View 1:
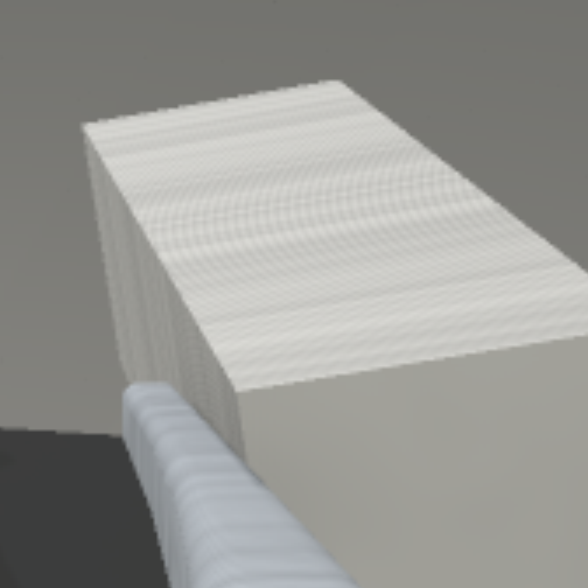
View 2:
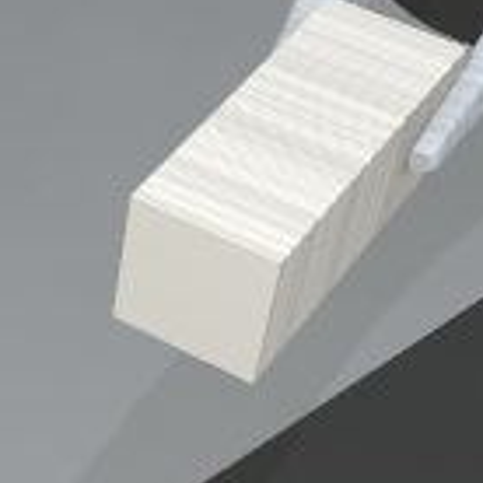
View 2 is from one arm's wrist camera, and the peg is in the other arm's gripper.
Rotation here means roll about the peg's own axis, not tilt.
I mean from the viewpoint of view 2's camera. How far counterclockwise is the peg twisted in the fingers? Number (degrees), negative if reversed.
-10
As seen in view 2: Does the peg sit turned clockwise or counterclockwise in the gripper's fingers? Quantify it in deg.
10° clockwise
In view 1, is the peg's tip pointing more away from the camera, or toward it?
away
